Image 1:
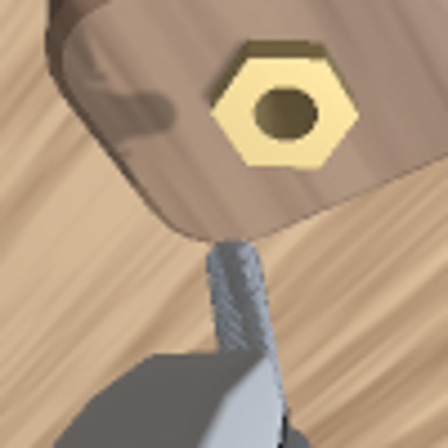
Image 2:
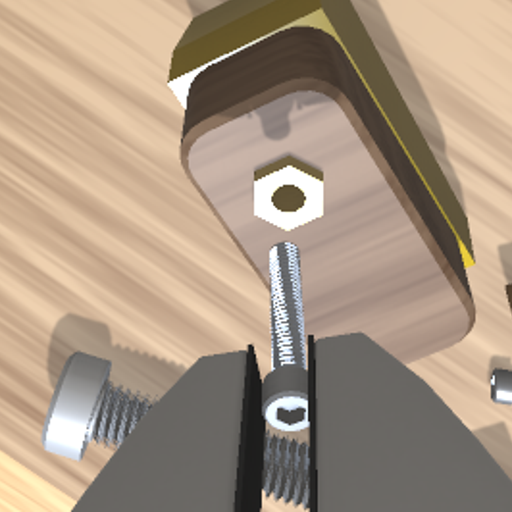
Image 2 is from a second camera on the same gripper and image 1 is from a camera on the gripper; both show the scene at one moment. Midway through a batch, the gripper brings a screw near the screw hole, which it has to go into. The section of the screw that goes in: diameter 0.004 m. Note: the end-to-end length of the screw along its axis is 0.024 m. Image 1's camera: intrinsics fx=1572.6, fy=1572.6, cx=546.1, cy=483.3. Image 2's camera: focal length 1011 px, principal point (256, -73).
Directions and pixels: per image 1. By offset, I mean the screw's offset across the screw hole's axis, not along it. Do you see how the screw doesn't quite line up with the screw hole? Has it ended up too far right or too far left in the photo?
It's ended up too far left.
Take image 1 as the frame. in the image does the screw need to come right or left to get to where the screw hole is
right
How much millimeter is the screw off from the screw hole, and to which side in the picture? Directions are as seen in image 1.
4.8 mm to the left
